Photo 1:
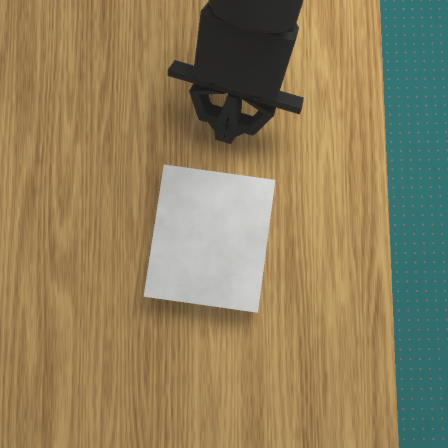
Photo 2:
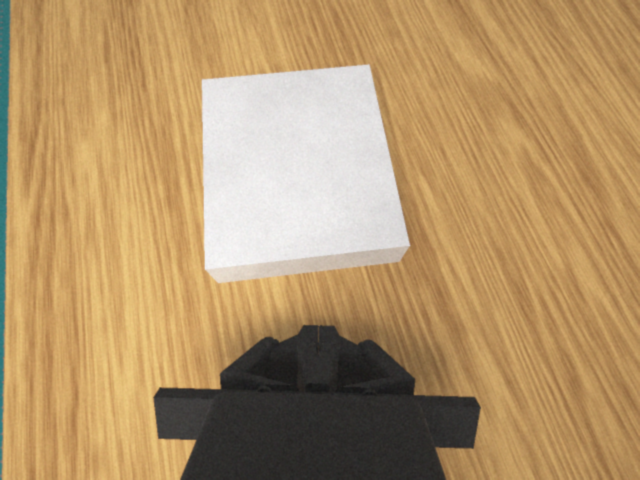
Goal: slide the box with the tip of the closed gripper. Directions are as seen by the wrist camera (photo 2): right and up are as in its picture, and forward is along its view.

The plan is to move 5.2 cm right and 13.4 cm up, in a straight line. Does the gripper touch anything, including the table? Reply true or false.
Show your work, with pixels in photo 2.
Path of the gripper's tip: [318, 341] to [433, 48]
Height above the table: 0.8 cm to 5.6 cm
After 3.6 cm, a finger hits the box at [331, 254].
Answer: true
